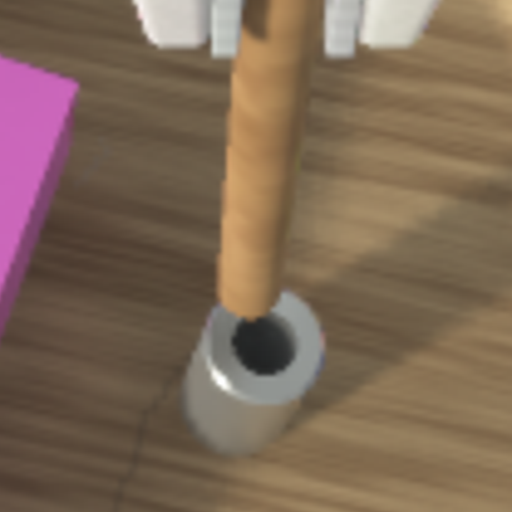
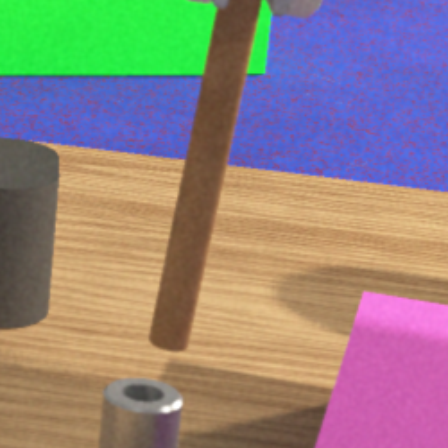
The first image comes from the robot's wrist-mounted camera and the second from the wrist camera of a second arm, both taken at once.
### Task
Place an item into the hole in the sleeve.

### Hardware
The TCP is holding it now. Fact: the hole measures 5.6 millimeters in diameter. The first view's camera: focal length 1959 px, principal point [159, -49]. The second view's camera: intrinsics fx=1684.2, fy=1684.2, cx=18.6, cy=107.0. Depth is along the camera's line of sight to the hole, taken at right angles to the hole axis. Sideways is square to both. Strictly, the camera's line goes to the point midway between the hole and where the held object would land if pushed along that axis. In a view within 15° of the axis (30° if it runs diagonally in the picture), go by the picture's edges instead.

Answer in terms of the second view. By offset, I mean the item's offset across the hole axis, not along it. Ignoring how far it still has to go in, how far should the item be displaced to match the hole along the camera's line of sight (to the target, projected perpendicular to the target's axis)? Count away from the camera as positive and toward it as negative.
+2.0 mm

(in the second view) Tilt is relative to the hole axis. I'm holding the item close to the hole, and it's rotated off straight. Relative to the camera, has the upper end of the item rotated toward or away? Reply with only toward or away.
toward

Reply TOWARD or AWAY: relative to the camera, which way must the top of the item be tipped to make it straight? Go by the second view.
AWAY
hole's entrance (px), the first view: [265, 343]
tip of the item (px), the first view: [249, 288]
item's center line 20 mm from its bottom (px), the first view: [260, 186]
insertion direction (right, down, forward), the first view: [-0.08, 0.43, 0.90]
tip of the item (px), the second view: [168, 341]
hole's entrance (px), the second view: [143, 392]
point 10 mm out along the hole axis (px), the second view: [150, 321]
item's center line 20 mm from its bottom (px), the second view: [198, 200]
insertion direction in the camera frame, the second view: [-0.07, 0.97, 0.25]
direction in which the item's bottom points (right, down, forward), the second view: [-0.15, 0.93, 0.34]
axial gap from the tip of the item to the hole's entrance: 8.3 mm
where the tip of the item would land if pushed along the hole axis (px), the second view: [162, 401]
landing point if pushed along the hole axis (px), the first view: [237, 315]
